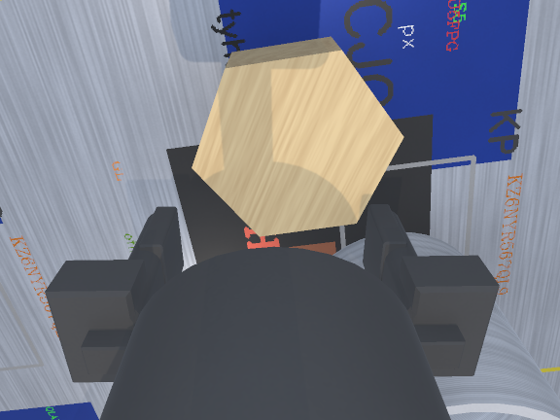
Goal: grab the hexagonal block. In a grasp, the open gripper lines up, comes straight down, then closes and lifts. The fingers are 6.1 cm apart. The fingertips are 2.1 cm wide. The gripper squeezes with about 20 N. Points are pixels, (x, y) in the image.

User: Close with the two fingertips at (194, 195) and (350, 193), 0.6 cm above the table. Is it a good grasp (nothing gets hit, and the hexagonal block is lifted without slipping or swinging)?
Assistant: No.
